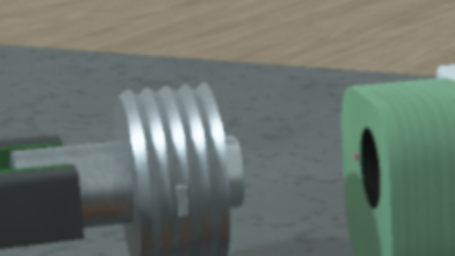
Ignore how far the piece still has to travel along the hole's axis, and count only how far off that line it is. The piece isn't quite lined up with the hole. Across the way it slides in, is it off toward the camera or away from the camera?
away

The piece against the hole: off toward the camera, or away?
away

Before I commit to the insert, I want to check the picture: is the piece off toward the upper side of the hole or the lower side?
It's off toward the upper side in the picture.

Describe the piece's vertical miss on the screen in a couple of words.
Too far up

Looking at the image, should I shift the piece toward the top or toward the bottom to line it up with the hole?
Shift it toward the bottom of the image.
